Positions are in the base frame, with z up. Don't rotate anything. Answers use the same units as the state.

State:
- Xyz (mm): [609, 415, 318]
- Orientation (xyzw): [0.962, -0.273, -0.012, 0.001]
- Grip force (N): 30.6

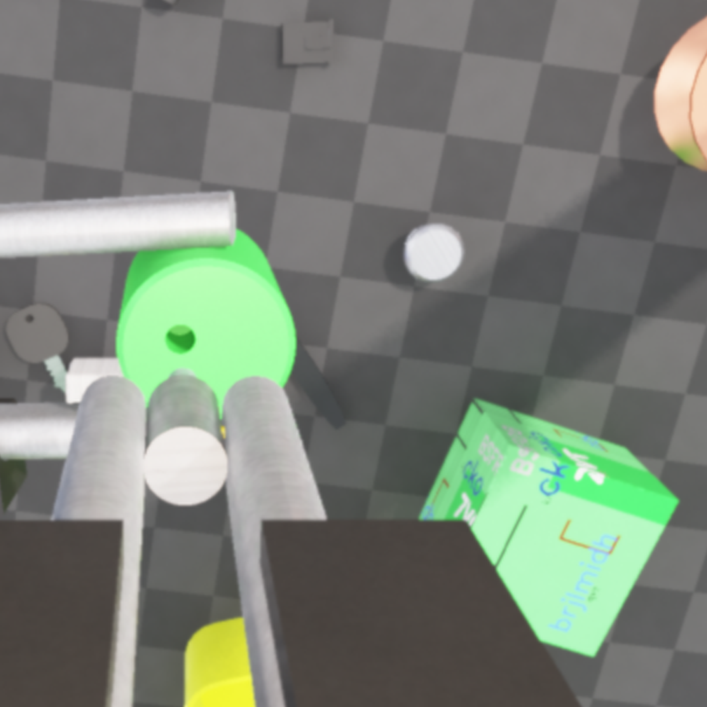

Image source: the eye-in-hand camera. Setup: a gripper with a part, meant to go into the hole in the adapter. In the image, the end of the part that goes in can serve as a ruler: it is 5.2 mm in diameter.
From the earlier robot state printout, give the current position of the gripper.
[609, 415, 318]
